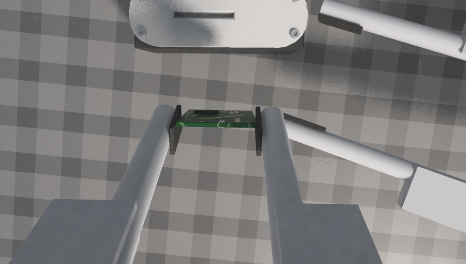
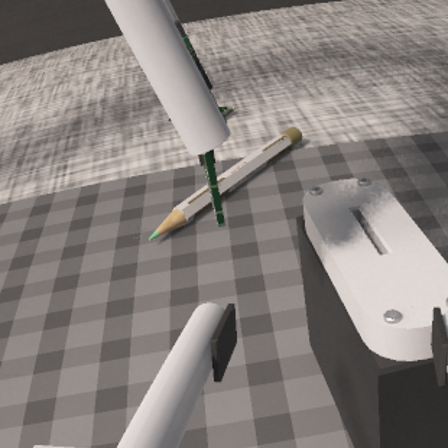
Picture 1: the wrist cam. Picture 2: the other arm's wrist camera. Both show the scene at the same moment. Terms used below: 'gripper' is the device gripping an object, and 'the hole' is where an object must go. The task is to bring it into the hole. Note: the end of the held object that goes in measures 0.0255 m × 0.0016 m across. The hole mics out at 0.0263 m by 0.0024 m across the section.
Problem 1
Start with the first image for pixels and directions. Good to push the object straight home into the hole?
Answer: Not yet. Move the object 8 mm left and 41 mm up in the image. Then guide it straight in.
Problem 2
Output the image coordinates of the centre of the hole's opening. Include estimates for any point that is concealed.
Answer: (203, 14)
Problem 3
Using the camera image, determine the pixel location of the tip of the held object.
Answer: (220, 111)
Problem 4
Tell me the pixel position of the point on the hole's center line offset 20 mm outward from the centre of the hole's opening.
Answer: (199, 7)
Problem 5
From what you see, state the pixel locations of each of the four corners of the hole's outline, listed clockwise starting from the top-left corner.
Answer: (173, 11), (233, 12), (233, 17), (173, 17)
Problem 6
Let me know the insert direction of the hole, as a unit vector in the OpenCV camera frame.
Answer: [-0.01, -0.14, 0.99]
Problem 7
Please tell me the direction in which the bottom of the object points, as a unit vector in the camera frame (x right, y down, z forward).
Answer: [-0.01, -0.15, 0.99]
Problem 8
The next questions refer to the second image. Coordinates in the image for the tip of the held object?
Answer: (215, 202)
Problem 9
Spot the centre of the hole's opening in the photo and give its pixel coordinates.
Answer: (369, 229)
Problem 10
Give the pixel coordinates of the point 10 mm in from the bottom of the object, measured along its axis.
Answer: (208, 164)
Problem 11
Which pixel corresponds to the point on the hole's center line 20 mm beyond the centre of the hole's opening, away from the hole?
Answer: (366, 163)
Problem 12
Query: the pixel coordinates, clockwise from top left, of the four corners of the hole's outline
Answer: (350, 208), (358, 207), (389, 251), (381, 253)
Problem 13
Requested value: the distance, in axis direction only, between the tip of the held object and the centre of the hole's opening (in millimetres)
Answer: 21 mm
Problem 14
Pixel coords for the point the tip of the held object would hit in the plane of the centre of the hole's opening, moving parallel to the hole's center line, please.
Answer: (228, 275)
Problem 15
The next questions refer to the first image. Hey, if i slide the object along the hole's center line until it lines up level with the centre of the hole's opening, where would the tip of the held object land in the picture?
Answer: (222, 107)
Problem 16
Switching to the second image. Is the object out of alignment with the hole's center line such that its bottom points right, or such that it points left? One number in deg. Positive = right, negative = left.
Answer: 1
